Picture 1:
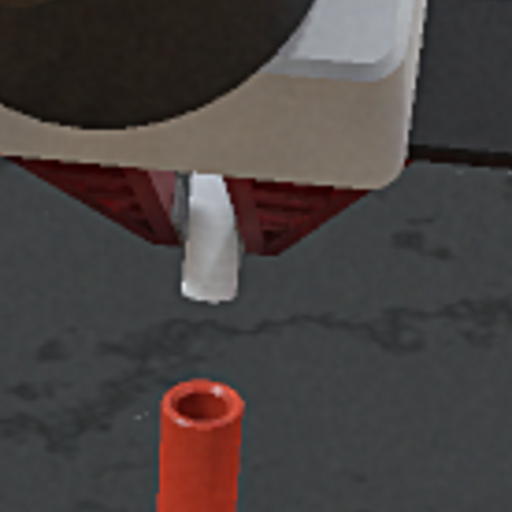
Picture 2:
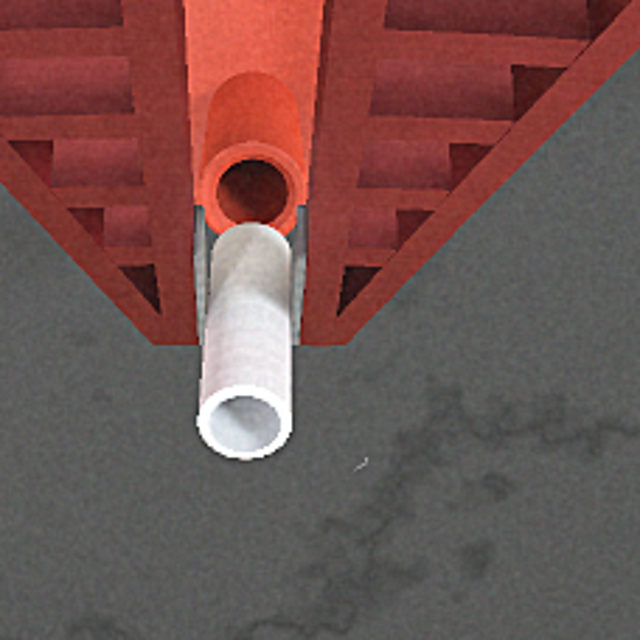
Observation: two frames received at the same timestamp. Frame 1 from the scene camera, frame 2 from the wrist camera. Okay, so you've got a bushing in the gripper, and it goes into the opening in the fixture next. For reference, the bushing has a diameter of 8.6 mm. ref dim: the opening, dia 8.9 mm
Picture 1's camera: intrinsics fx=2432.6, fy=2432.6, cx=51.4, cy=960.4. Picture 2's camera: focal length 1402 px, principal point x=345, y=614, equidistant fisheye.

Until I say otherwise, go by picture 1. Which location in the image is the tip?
x=208, y=291
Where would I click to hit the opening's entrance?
x=202, y=402
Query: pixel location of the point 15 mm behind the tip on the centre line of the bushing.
x=217, y=198
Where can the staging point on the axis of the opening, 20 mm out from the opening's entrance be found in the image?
x=207, y=296
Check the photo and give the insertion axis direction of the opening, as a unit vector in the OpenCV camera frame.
[0.00, 0.68, 0.73]
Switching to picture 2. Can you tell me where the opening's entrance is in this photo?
x=252, y=195
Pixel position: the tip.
x=251, y=256
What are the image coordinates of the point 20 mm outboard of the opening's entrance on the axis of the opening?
x=251, y=248
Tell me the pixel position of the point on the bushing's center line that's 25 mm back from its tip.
x=245, y=394
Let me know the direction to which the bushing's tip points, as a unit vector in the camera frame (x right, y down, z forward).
[-0.03, -0.72, 0.69]
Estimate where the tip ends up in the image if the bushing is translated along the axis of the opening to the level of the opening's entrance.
x=251, y=201
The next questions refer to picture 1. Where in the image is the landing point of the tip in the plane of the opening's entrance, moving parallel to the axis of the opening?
x=203, y=399
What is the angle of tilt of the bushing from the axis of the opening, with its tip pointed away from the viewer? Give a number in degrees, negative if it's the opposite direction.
-11.8
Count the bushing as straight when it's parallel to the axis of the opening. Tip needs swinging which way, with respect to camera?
Away from the camera.
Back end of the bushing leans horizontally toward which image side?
Right
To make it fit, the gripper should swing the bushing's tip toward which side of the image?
Right
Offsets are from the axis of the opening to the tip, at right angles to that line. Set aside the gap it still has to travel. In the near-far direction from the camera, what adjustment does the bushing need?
Move it nearer the camera.
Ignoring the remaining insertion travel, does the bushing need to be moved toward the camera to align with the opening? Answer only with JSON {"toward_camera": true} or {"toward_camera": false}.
{"toward_camera": true}
